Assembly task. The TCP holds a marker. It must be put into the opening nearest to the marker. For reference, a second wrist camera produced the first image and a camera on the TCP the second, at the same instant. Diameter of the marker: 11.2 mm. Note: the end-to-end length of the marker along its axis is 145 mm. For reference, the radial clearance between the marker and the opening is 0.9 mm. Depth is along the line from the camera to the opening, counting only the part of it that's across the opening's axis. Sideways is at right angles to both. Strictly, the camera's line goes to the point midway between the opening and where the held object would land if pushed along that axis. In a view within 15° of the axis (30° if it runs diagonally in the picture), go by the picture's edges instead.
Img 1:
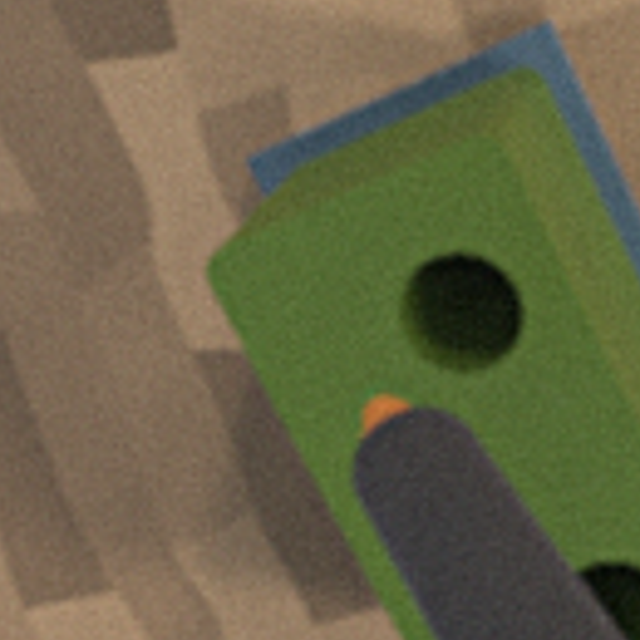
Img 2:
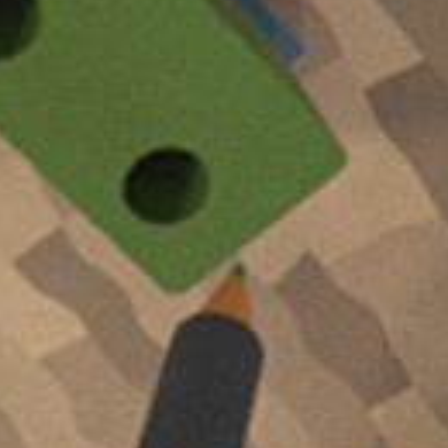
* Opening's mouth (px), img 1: (461, 313)
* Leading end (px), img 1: (372, 397)
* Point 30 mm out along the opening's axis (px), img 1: (419, 401)
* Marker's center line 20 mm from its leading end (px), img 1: (421, 474)
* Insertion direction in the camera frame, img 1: [-0.01, -0.34, 0.94]
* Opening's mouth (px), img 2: (166, 186)
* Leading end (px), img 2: (239, 267)
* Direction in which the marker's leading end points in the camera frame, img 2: [0.36, -0.47, 0.80]
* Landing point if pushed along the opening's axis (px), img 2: (197, 173)
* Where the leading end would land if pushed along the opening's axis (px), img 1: (415, 317)

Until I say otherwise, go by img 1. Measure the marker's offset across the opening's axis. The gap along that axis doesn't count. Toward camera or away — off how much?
2.6 mm away from the camera.

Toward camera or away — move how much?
2.6 mm toward the camera.

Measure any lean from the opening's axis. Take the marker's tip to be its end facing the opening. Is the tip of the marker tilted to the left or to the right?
The tip is tilted to the left.

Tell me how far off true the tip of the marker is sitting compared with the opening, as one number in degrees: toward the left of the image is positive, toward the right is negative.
20°

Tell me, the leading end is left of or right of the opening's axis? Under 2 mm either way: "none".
Left

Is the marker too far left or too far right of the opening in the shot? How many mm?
Left, 4.0 mm

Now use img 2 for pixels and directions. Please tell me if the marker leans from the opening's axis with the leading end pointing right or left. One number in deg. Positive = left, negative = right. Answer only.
-21
